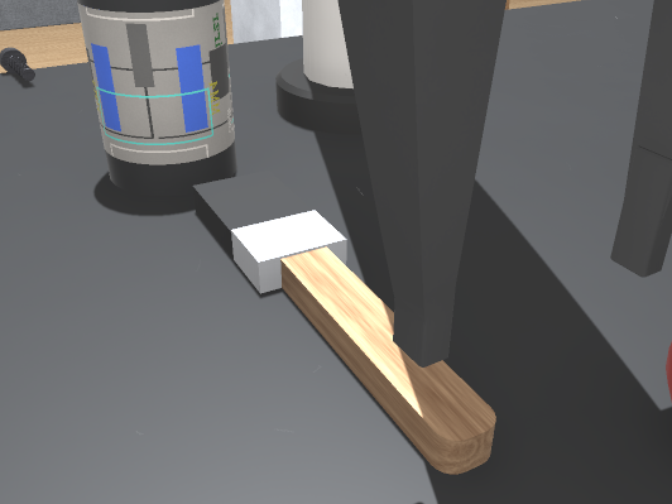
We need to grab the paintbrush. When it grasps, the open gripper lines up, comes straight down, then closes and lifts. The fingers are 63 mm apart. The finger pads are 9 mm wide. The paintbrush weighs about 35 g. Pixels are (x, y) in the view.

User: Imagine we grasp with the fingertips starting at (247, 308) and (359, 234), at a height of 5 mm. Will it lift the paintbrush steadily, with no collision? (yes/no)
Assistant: yes
